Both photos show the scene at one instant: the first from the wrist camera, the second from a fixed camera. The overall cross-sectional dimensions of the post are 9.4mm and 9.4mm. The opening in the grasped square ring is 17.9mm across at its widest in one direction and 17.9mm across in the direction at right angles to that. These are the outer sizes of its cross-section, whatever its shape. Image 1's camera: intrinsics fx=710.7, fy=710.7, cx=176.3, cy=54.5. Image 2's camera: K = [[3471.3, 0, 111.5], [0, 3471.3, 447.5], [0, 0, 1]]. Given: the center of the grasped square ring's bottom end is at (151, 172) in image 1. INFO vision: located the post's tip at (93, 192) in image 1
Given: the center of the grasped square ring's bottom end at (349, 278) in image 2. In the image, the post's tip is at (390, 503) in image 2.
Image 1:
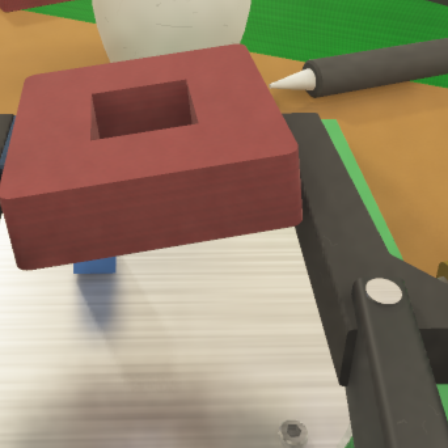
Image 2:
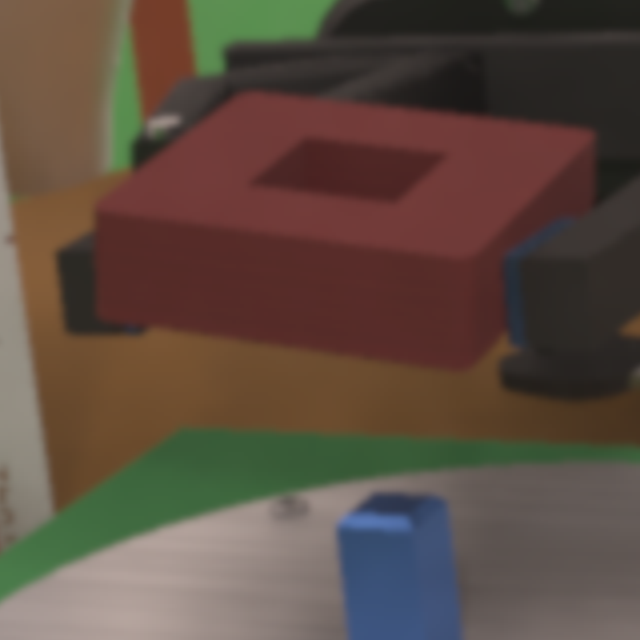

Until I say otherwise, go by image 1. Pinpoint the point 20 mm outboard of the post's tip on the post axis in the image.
(90, 113)
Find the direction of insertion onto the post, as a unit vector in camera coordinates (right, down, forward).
[-0.02, 0.91, 0.42]
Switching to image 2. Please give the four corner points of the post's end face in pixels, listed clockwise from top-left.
(347, 513), (374, 491), (433, 494), (406, 516)
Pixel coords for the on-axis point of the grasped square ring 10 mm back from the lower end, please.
(349, 196)
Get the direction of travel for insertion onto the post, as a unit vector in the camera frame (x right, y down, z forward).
[0.13, 0.94, 0.31]
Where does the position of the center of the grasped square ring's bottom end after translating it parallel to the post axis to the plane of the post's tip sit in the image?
(367, 437)
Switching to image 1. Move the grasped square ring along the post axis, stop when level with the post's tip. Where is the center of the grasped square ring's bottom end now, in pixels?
(151, 256)
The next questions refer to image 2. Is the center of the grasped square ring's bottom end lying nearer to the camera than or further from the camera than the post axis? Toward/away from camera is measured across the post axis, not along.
Further
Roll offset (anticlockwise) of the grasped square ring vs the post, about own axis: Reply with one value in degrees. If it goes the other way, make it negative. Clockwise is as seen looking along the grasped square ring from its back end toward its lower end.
4
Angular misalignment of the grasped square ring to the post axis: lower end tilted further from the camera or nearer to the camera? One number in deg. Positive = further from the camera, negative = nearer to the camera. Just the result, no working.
6
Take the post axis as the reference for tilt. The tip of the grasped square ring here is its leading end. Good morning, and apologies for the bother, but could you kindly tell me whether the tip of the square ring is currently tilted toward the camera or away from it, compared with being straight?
Away
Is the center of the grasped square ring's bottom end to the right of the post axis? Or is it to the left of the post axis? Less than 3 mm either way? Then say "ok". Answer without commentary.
ok
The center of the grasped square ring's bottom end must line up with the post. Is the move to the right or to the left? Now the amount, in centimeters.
Right, 0.2 cm
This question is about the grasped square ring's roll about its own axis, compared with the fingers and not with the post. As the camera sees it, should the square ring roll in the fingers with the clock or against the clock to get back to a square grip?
with the clock
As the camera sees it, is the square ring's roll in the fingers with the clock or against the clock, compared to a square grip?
against the clock
